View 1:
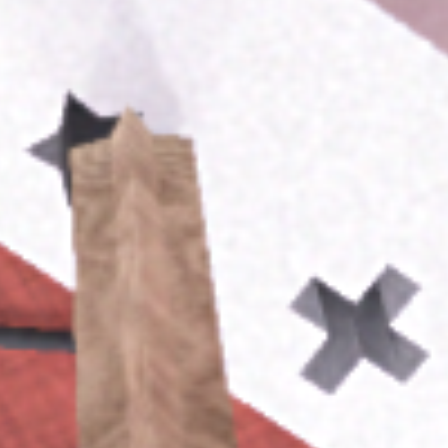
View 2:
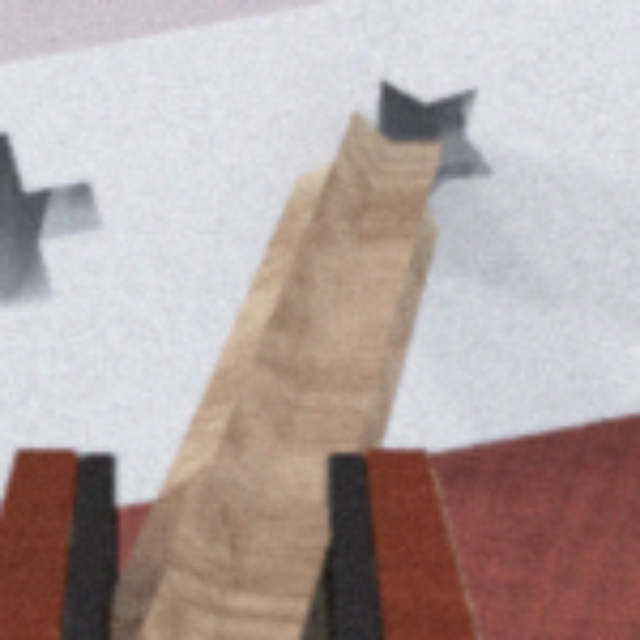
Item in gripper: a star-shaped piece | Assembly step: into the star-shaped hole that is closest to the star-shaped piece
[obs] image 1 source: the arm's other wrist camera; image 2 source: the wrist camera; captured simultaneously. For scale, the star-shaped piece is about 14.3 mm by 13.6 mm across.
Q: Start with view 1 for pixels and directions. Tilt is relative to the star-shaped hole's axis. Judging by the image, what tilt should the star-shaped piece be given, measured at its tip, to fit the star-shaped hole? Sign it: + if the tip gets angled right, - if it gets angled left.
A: 2°

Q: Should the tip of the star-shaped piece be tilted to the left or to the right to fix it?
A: The tip should be tilted to the right.

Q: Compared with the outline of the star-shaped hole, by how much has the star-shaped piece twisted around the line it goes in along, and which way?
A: Clockwise, 13°.

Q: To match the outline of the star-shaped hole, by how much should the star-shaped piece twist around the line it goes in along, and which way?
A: Anticlockwise, 13°.

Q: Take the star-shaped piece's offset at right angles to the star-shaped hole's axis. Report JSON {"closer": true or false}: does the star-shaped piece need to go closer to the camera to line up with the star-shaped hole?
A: {"closer": true}

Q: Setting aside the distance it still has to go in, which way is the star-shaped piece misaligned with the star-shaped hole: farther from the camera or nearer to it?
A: Farther

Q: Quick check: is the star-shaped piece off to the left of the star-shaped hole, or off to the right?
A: It's off to the right.

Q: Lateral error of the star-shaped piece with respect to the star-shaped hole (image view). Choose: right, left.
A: Right

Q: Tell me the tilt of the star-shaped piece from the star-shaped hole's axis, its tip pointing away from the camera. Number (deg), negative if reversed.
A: -9

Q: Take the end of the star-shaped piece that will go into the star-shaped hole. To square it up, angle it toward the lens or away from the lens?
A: Away from the lens

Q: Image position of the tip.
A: x=133, y=160

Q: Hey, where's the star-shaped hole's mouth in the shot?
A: x=88, y=150

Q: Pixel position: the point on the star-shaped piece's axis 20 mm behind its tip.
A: x=141, y=257

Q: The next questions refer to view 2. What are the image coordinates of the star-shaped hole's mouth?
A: x=420, y=144

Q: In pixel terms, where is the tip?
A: x=376, y=182

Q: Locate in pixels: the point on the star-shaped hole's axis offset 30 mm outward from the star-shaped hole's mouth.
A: x=433, y=298

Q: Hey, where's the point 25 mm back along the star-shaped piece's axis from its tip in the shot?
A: x=340, y=288

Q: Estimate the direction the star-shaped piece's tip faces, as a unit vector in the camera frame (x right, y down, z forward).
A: [0.18, -0.18, 0.97]

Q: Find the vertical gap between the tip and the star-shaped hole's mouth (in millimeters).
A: 1.2

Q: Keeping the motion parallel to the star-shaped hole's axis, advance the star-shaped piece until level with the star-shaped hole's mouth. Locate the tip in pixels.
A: x=376, y=176

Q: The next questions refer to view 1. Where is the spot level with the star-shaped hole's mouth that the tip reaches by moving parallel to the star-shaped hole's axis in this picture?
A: x=133, y=156
